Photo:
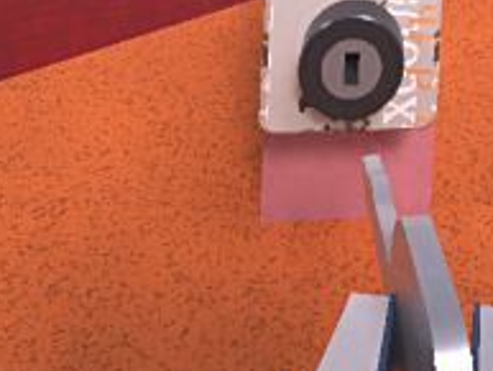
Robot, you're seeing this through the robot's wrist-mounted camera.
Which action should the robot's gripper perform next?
Swing the held key's back end 9° to the left, pivoting on its tip. Shift the held key 4.4 mm to the left. Then push it straight in.
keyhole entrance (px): (351, 69)
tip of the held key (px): (370, 161)
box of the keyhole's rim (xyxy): [343, 52, 359, 85]
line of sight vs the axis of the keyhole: 28°
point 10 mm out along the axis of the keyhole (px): (349, 96)
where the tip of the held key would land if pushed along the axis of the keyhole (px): (372, 67)
